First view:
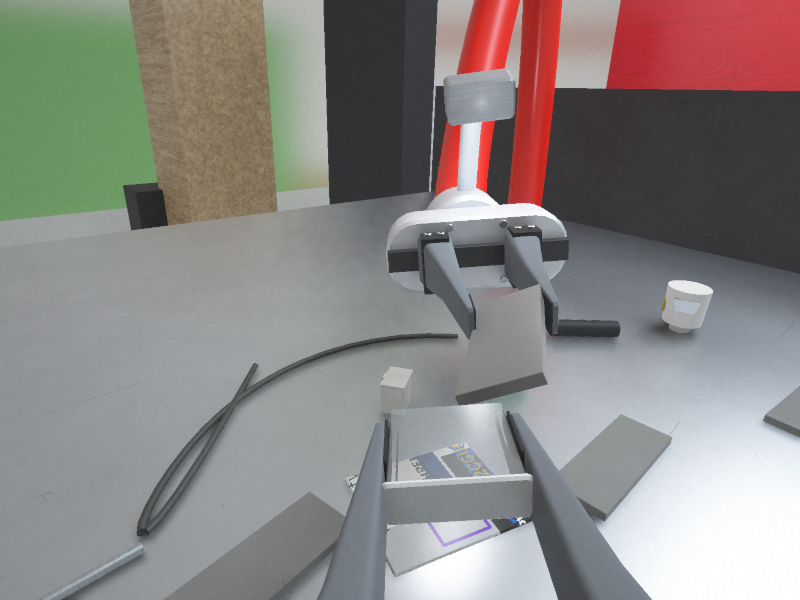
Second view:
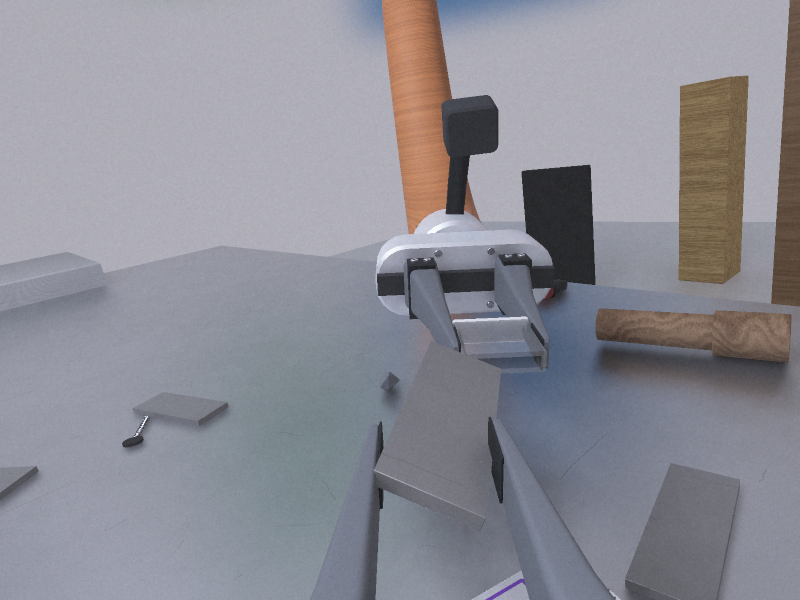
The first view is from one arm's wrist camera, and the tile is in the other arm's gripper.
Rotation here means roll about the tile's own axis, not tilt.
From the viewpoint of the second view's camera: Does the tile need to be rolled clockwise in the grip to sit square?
no
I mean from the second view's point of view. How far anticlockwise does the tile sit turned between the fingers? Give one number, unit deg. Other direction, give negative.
-21
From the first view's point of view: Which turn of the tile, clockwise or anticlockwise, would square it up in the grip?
clockwise
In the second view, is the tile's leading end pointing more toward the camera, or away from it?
away
